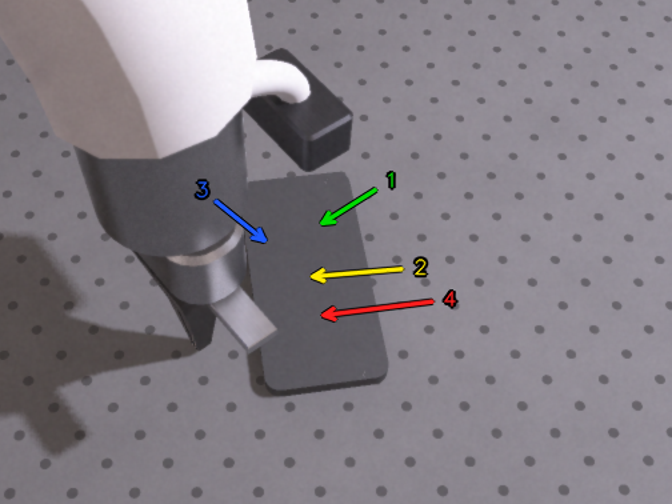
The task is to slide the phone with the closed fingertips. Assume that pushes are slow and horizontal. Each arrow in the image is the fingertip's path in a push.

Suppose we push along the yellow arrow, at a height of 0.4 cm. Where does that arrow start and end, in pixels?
From (401, 269) to (312, 276)

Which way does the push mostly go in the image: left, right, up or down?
left

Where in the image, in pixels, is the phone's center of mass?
(309, 277)

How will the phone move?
It slides along with almost no turn.
